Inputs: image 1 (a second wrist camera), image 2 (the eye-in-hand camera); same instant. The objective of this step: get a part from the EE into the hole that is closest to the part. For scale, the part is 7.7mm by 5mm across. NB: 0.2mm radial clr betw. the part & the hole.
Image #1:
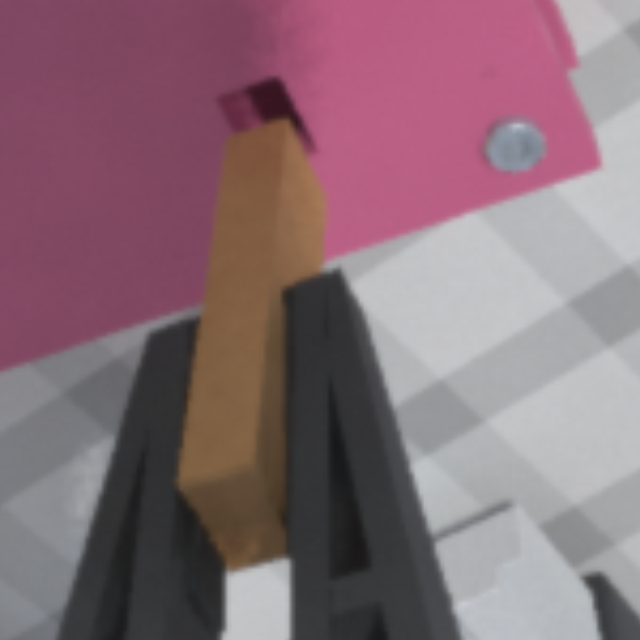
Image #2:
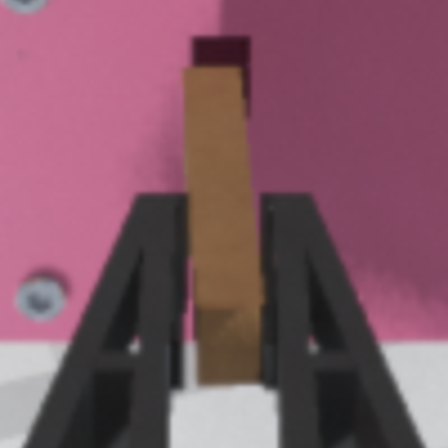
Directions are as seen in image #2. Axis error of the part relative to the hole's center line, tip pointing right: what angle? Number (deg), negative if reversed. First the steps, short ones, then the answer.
Tip at (210, 104)
30 mm back along its center line: (226, 299)
If it were straight, that would be at (208, 275)
The difference has a component of 17.3 px right
At about 13.12 px/mm, that's 17.3 / 13.12 = 1.3 mm
Its back end leans asin(1.3 / 30) = 2° that way, so its tip points left
So: -2
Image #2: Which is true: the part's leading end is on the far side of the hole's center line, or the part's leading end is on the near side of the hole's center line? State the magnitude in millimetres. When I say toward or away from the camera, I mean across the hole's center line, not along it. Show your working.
Image #2: tip at (210, 104), hole at (220, 76)
Image #1: tip at (277, 165), hole at (267, 125)
Let g be the gap along the axis, d the offset away from image #2's camera, and s the offset to the right in image #2
s ≈ -0.8 mm
In image #2 it looks 2.4 mm out along the axis: 0.42 g + 0.91 d = 2.4
In image #1 it looks 3.0 mm out along the axis: 0.6 g - 0.74 d + 0.31 s = 3.0
Solving: g = 5.5 mm, d = 0.1 mm
So: Far side, 0.1 mm
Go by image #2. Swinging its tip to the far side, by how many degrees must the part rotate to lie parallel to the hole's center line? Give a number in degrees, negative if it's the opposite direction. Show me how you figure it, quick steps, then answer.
If it were straight, the part would be seen about 26° from end-on
It's seen about 30° from end-on
Its back end leans 30 - 26 = 4° to the far side, so its tip points to the near side
So: 4
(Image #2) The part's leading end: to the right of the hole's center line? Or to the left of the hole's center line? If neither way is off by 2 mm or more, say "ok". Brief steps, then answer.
Tip at (210, 104), hole at (220, 76)
Gap along the axis ≈ 5.5 mm
Pushed straight in, it lands at (211, 78)
Its miss has a component of 8.9 px left
Scale that way ≈ 11.1 px/mm
Offset = 8.9 / 11.1 = 0.8 mm
So: ok
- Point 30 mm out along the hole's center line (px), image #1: (270, 407)
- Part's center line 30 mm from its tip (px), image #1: (248, 447)
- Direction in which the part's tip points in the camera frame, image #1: [0.07, -0.42, 0.90]
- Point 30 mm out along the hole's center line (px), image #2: (219, 239)
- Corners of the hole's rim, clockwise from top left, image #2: (189, 35), (250, 35), (250, 117), (190, 117)
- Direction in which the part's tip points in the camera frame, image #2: [-0.04, -0.56, 0.83]
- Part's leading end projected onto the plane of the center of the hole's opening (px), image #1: (276, 120)
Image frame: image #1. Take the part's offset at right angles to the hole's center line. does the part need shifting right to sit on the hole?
no
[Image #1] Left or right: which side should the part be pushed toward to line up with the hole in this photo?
left
